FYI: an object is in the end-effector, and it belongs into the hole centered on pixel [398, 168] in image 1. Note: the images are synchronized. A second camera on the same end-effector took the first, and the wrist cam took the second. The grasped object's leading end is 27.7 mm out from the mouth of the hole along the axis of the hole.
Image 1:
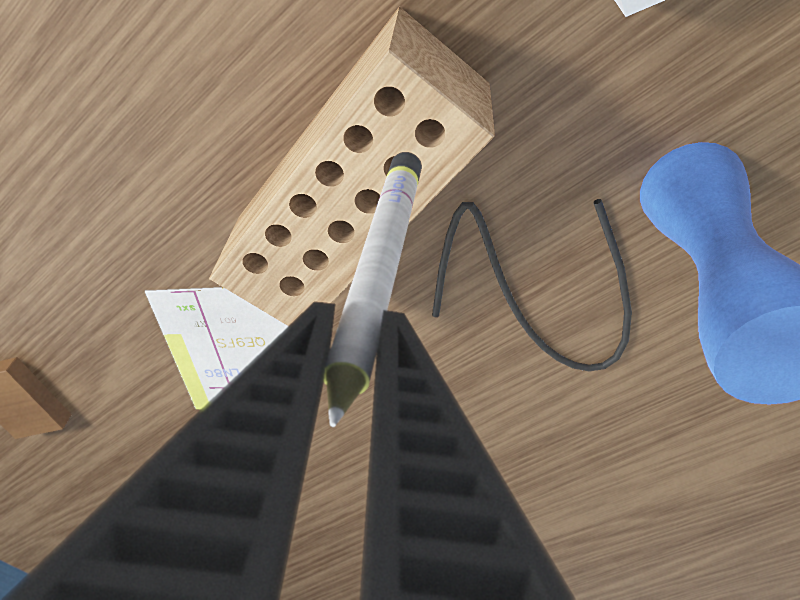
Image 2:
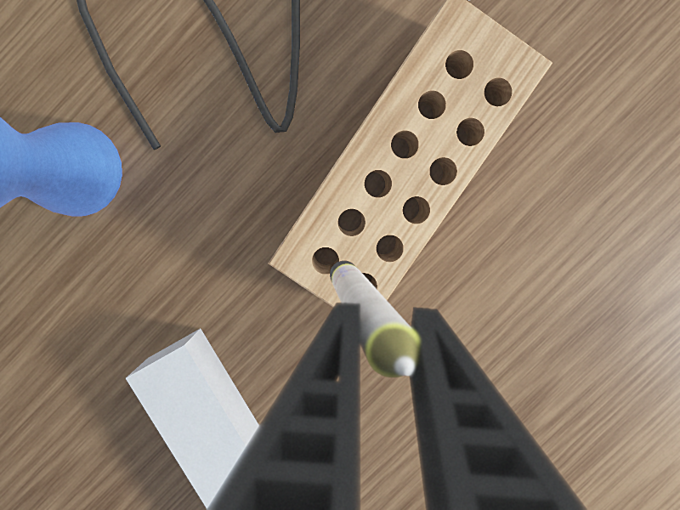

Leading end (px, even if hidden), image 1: x=406, y=164
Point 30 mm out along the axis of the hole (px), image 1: x=391, y=211
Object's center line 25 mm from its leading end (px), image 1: x=395, y=203
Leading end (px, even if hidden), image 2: x=343, y=274
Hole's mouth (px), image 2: x=351, y=222
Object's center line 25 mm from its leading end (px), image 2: x=351, y=285
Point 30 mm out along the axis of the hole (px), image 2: x=354, y=227
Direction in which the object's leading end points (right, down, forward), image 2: [-0.08, -0.09, 0.99]
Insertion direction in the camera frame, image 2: [-0.01, -0.10, 0.99]
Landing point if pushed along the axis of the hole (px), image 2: x=342, y=264
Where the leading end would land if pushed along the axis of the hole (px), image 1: x=411, y=128
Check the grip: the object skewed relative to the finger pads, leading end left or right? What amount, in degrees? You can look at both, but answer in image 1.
5.9 degrees right
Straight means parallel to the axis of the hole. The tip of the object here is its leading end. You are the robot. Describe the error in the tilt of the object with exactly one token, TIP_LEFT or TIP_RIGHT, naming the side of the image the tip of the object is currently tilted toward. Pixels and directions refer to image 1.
TIP_RIGHT
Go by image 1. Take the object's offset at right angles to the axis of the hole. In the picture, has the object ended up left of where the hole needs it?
No
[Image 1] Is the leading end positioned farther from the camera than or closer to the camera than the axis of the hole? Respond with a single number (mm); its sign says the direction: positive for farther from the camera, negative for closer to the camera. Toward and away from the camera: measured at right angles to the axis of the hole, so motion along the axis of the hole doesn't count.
-17
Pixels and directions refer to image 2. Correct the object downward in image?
No
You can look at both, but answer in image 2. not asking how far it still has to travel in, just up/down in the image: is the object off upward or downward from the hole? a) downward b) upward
a
